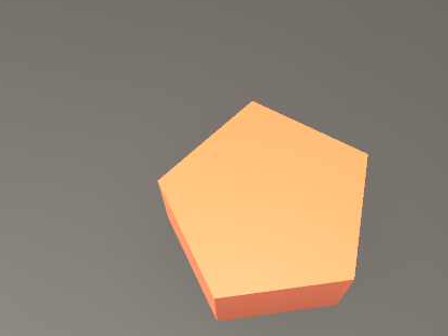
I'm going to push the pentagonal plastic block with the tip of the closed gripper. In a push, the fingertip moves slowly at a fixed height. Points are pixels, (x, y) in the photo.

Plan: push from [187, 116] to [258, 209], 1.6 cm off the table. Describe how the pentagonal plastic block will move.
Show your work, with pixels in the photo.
In the photo, it goes mostly down.
The center of mass is at [266, 218].
The push's line passes through the center of mass.
Pushing down, through the center of mass, slides it with almost no turn.
Answer: It slides along with almost no turn.
